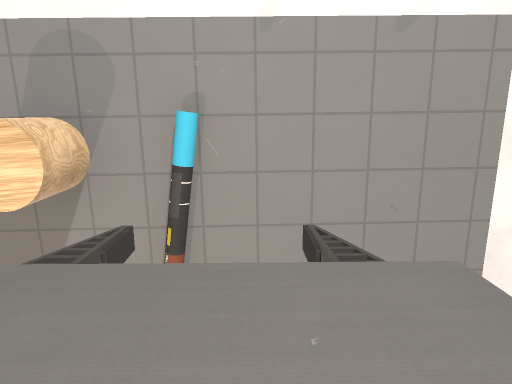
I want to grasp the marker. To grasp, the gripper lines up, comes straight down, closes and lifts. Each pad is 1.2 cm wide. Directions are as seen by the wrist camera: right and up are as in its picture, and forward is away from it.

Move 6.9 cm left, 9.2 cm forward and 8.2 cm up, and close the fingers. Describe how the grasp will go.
A finger hits the marker on the way in.

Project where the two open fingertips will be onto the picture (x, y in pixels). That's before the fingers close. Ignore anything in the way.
(85, 108) and (191, 108)
